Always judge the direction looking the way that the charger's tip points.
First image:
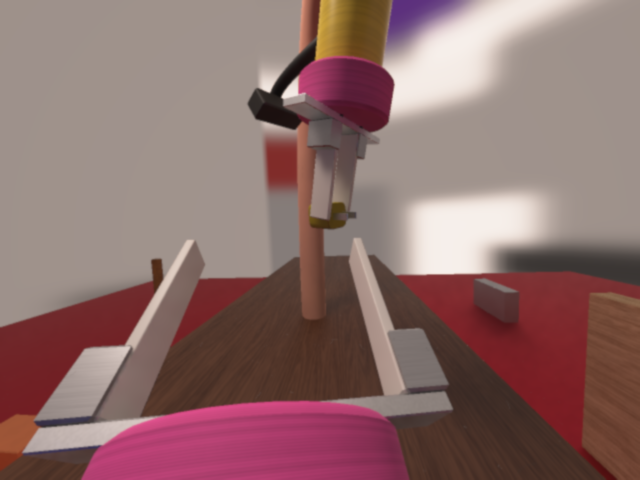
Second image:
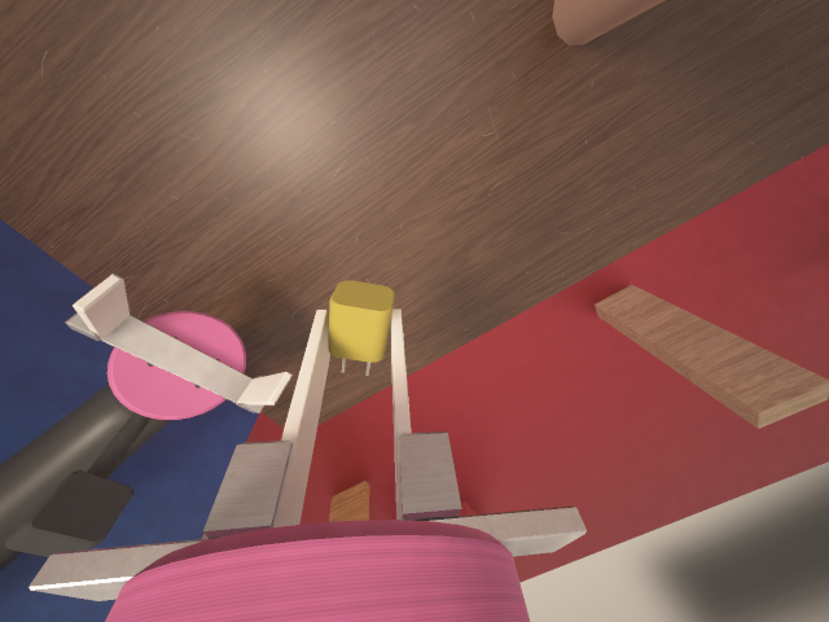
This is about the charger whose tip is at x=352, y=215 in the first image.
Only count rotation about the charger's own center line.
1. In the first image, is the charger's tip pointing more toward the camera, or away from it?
toward
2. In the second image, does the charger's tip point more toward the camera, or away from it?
away
